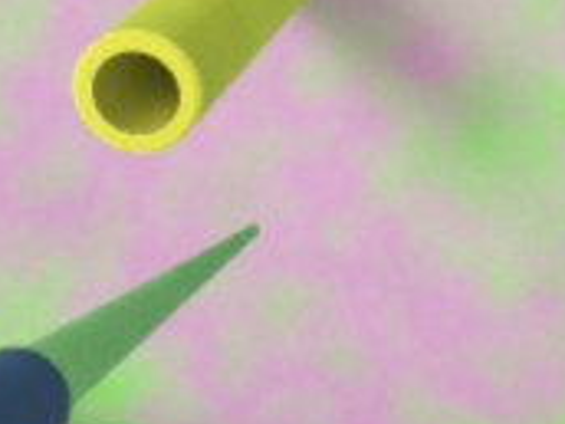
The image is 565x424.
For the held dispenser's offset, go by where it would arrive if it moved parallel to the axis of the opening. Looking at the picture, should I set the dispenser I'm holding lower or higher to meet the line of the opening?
higher

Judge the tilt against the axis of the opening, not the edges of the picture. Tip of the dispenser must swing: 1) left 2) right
1

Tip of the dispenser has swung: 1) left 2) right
2

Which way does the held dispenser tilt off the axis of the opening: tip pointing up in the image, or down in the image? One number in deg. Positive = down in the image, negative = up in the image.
6

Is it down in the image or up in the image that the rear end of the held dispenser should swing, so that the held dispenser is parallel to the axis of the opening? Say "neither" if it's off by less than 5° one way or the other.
Down
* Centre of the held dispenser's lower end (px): (254, 230)
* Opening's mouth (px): (136, 93)
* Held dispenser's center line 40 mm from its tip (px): (17, 399)
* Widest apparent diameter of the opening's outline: 91 px
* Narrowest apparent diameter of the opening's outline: 82 px
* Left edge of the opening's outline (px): (91, 93)
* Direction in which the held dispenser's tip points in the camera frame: [0.10, -0.17, 0.98]
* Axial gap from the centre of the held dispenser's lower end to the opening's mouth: 2.7 mm
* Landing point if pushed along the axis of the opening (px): (262, 217)
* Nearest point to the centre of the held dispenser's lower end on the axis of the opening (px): (125, 103)
